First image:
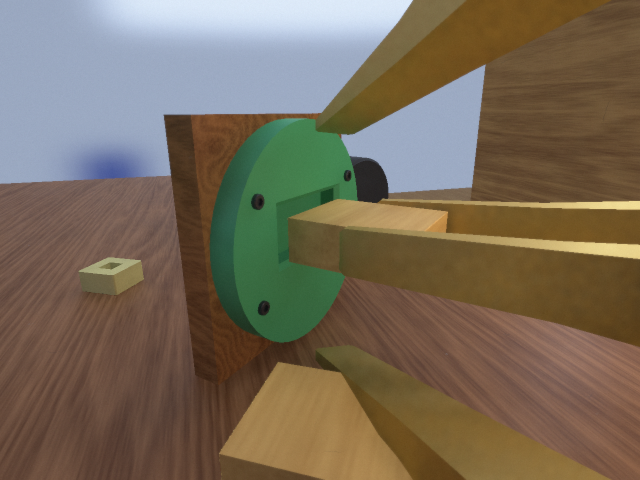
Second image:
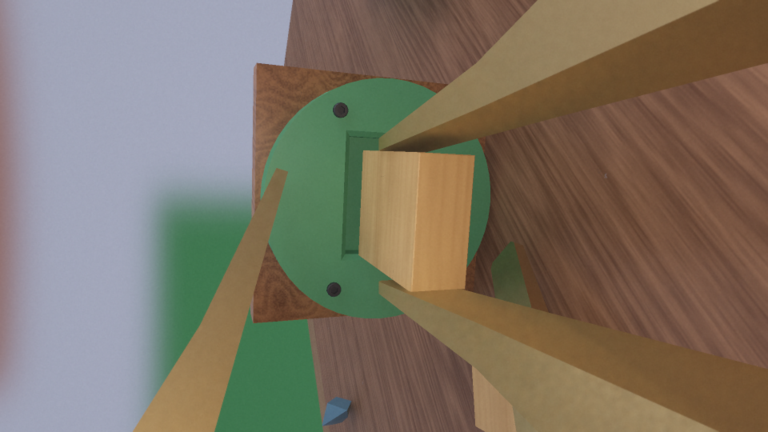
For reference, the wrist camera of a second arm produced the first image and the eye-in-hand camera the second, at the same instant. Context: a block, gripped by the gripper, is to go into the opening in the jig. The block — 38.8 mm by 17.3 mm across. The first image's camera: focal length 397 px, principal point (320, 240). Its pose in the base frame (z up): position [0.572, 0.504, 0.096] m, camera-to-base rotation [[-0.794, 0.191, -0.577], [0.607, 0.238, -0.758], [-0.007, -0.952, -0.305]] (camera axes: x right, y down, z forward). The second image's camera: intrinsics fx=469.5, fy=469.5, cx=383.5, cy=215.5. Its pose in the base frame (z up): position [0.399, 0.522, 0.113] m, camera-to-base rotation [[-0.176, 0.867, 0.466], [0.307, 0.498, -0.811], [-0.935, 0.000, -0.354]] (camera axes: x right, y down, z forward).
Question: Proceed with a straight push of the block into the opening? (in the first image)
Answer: Yes. It's lined up and straight, so guide it straight in.
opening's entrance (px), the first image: (312, 223)
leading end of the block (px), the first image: (314, 227)
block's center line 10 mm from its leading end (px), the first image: (336, 231)
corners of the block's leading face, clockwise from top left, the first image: (287, 217), (337, 198), (337, 235), (288, 261)
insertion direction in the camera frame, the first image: [-0.86, -0.15, 0.49]
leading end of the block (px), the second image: (382, 203)
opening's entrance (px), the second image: (377, 197)
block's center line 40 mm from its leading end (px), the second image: (429, 219)
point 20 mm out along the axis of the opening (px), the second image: (397, 203)
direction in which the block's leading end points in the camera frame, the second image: [-0.35, -0.14, 0.93]
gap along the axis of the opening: 2.8 mm
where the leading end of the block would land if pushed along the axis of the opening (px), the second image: (380, 202)
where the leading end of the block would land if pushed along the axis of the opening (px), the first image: (309, 226)
